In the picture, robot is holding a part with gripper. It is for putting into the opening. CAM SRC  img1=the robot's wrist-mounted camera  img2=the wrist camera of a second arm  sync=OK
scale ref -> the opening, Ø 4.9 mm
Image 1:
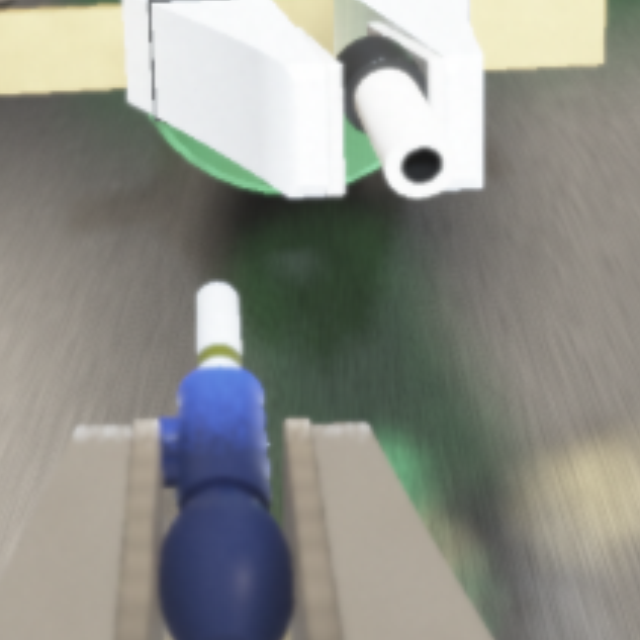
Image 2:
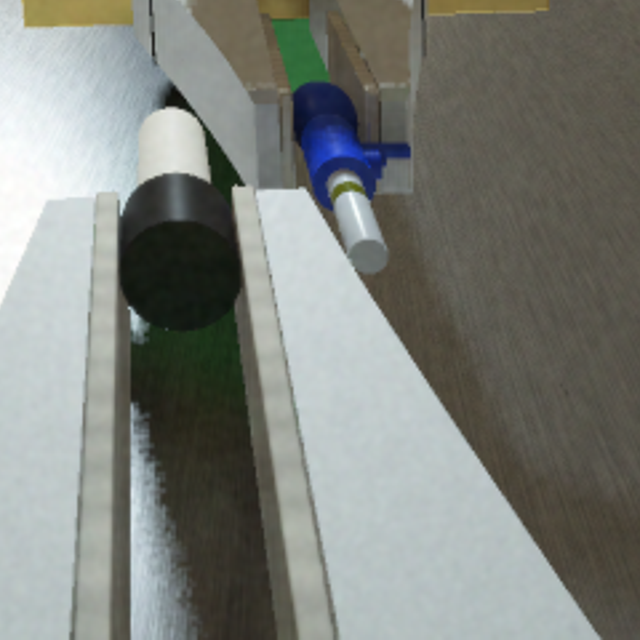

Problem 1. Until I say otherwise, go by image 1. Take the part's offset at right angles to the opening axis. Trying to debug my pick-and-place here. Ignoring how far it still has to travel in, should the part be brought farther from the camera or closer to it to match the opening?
Closer

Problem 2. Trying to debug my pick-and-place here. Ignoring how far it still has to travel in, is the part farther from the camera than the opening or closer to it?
Farther

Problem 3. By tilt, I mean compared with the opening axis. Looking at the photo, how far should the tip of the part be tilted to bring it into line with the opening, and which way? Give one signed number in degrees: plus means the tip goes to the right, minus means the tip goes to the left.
-3°

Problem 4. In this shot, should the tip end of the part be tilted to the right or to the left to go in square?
It should be tilted to the left.

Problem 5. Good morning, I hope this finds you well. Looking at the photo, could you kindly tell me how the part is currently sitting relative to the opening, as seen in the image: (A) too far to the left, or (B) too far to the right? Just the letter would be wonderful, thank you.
A
